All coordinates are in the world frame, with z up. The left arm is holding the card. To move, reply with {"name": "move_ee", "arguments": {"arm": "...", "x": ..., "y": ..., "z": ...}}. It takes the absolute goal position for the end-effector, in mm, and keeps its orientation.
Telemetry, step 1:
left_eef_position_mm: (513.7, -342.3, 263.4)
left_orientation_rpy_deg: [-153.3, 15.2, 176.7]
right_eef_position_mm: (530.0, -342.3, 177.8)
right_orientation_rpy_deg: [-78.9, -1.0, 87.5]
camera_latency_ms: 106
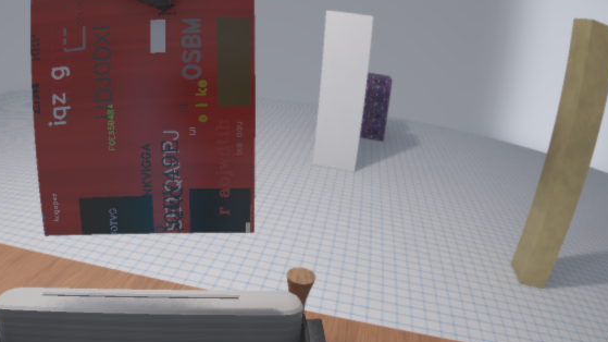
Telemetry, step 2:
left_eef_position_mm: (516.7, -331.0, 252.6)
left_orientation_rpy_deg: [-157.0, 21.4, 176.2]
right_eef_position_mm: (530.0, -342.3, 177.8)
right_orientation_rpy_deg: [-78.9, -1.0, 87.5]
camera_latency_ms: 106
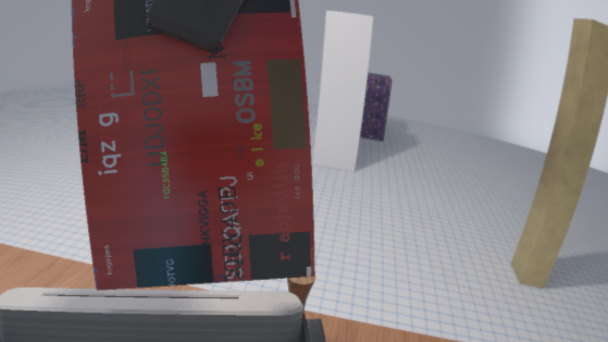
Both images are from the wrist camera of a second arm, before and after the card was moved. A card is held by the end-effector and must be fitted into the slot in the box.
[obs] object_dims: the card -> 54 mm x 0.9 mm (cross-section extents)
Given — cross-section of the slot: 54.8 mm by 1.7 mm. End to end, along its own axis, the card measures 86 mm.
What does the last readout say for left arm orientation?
[-157.0, 21.4, 176.2]
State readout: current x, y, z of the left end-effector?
(516.7, -331.0, 252.6)
